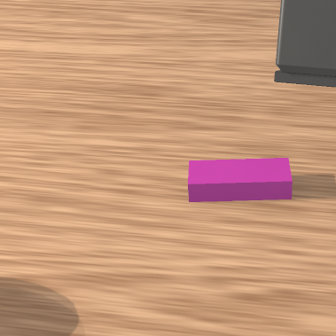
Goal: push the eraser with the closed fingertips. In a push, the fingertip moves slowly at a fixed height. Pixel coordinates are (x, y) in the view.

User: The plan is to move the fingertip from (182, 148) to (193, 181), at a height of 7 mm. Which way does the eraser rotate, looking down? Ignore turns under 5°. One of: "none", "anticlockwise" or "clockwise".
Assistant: anticlockwise
